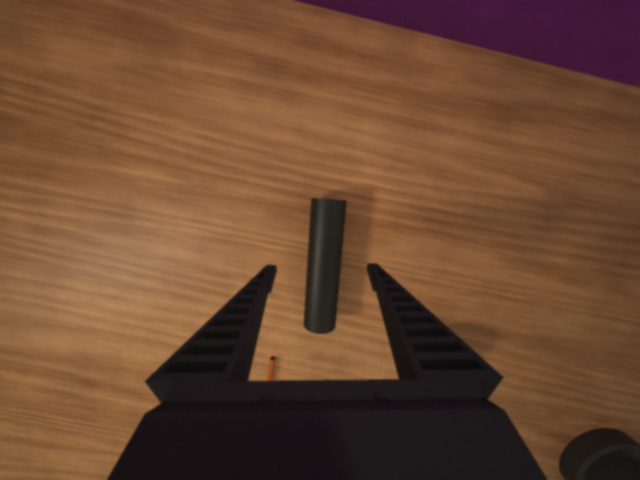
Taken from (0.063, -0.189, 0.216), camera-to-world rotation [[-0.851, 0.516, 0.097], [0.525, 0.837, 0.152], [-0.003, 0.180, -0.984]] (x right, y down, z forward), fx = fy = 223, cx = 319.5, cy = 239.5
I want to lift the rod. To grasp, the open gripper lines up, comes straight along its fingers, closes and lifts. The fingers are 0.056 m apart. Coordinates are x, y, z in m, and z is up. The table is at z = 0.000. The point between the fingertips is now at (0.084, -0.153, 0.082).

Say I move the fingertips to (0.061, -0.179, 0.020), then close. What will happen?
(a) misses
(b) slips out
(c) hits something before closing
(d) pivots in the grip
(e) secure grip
e
